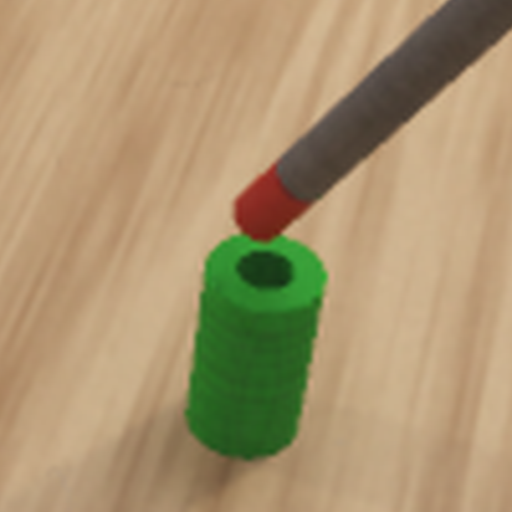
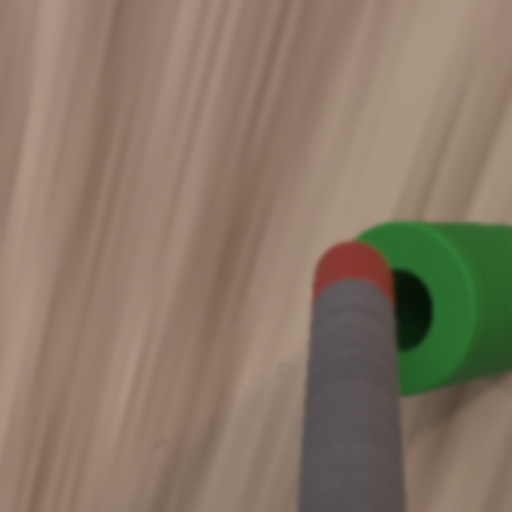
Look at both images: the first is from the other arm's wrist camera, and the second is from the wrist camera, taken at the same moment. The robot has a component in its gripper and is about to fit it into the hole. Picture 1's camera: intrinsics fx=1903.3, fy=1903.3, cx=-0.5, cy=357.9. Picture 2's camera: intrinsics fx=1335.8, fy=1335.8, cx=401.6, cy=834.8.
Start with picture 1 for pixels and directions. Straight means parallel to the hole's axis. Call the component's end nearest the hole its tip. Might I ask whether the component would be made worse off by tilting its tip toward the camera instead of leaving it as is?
No

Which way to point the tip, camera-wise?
Toward the camera.

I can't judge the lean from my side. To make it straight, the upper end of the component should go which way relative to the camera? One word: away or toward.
away

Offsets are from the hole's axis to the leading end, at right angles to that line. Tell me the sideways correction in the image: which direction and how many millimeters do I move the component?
Right, 3.4 mm

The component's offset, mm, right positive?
-3.4 mm

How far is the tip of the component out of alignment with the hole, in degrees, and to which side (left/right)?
28 degrees, left

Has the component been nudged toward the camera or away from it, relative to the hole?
Away from it

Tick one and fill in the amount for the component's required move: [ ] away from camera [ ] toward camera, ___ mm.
Toward camera, 3.0 mm
